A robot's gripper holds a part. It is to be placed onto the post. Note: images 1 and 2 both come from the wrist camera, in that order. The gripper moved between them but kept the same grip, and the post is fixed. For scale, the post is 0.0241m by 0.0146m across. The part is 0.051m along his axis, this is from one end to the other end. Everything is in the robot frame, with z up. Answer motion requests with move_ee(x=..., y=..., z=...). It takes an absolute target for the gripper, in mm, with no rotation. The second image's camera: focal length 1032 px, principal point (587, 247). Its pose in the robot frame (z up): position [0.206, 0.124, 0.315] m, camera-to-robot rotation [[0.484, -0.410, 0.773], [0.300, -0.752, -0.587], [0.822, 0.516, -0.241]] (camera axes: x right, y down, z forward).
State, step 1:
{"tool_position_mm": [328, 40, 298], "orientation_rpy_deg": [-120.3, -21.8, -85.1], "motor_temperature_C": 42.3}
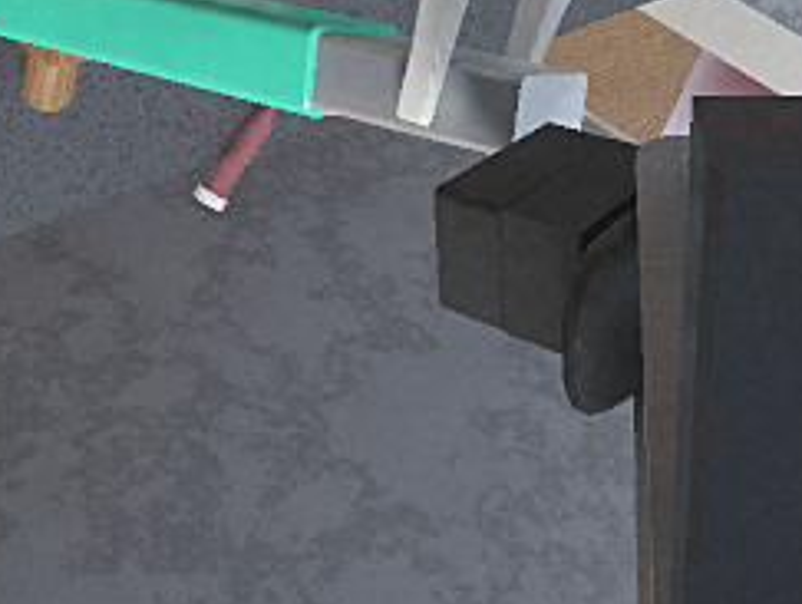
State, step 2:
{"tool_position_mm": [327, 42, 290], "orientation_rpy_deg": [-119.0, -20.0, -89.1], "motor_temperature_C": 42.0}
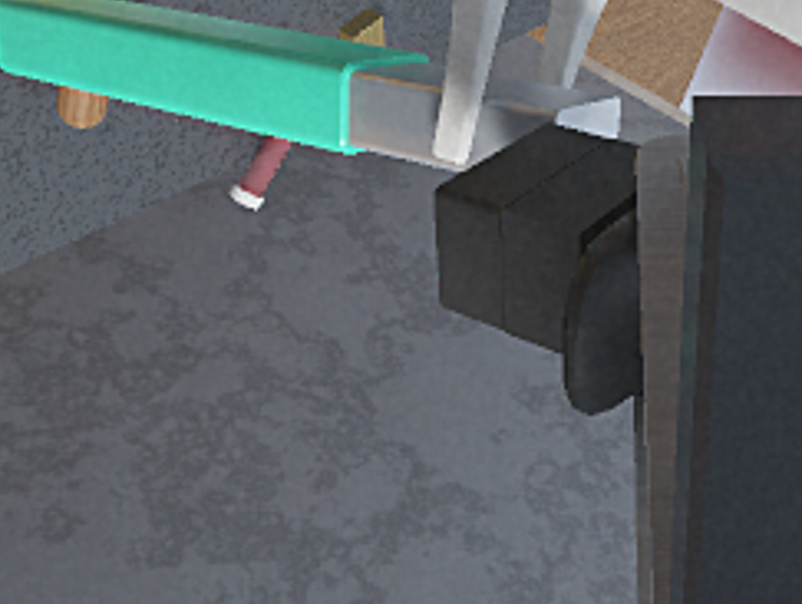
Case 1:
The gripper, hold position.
move_ee(x=327, y=42, z=290)
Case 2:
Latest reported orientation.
[-119.0, -20.0, -89.1]
